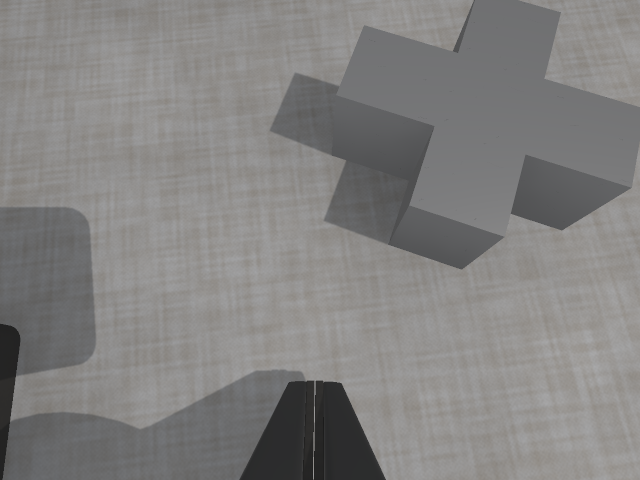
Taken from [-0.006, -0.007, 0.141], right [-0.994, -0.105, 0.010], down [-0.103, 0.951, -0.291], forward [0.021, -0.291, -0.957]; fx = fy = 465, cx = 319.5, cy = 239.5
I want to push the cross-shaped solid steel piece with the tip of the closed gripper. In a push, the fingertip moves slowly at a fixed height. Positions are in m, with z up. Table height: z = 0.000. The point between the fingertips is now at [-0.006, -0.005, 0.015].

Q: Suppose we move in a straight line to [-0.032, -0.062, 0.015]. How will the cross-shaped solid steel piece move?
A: It slides along with almost no turn.

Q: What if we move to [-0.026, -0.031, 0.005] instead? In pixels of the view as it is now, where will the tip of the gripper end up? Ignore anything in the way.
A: [392, 305]

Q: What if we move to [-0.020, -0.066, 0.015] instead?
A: [384, 181]

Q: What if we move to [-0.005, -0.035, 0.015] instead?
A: [322, 276]

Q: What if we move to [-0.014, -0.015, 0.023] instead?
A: [353, 352]

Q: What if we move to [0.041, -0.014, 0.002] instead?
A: [160, 340]
